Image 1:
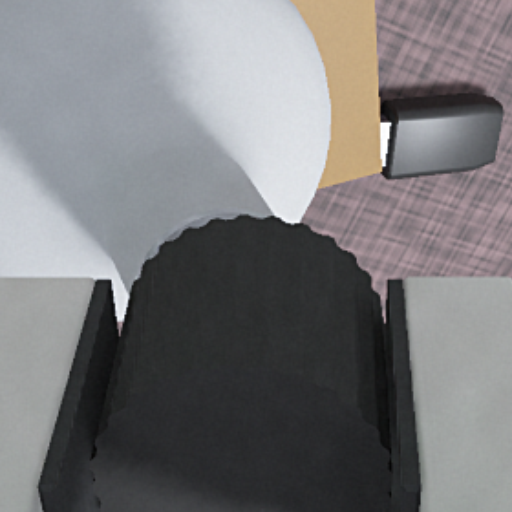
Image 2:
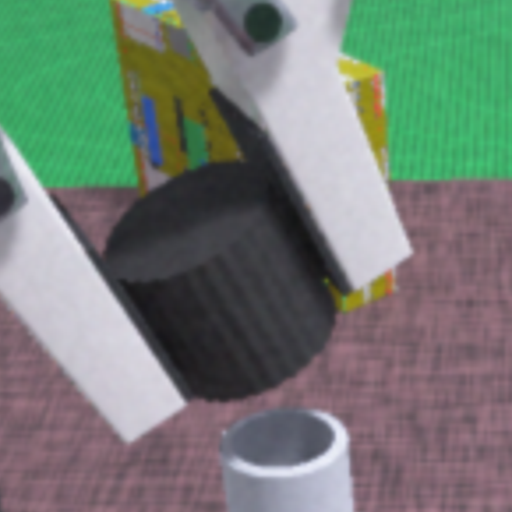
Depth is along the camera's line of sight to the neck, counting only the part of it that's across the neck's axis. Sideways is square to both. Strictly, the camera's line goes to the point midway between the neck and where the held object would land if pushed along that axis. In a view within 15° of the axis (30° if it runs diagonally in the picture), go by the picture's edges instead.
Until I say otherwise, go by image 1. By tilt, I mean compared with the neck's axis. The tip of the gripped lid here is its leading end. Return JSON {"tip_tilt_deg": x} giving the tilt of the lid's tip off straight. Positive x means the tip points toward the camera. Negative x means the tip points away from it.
{"tip_tilt_deg": -9}
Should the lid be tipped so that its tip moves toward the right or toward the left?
Its tip should move toward the left.
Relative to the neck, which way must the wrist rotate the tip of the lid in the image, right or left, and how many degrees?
Left, 20 degrees
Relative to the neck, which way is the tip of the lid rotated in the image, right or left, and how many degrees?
Right, 20 degrees
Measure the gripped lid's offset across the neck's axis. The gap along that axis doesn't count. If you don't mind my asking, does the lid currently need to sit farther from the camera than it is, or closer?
farther
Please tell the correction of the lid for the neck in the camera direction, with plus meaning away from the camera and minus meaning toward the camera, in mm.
+4.1 mm
